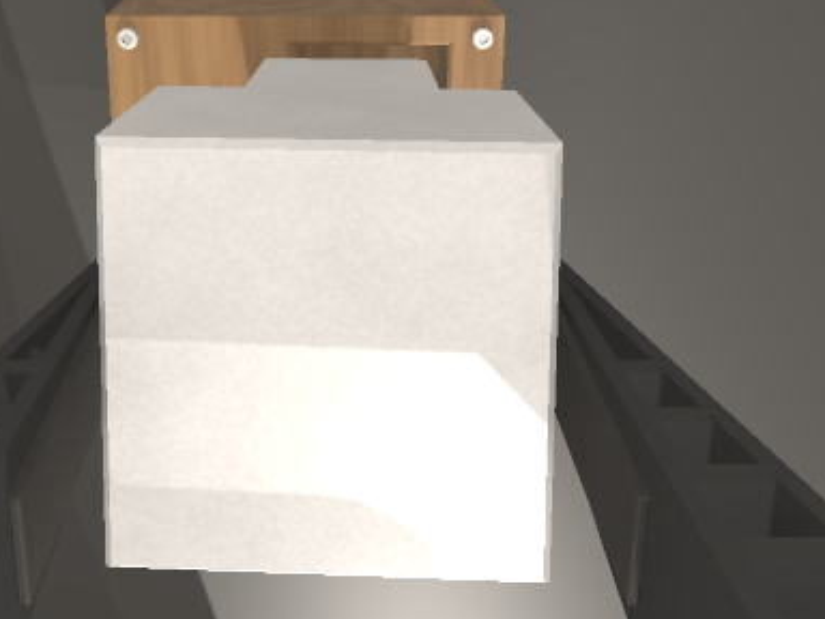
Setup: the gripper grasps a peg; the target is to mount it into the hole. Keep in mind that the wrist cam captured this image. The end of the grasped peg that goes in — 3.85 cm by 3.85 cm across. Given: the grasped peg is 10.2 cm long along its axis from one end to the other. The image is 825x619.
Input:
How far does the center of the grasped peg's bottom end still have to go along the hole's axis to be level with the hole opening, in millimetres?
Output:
11.5 mm

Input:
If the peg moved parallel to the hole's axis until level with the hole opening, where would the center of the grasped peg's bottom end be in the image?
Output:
[344, 120]

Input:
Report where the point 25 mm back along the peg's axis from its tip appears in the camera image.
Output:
[342, 168]

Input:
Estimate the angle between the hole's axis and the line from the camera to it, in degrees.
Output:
21

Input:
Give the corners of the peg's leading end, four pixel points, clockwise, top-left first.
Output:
[265, 58], [426, 59], [423, 216], [266, 213]

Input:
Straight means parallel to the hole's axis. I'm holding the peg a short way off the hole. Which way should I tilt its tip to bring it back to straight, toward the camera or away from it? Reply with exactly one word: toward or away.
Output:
toward

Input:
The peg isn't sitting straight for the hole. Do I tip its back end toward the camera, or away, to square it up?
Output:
Away

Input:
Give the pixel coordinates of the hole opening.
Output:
[369, 120]

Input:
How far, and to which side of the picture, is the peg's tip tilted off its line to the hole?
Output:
2° to the right

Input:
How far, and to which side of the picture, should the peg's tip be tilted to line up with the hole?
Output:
2° to the left

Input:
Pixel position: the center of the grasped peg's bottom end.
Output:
[345, 137]

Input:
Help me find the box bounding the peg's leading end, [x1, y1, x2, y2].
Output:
[265, 58, 426, 216]
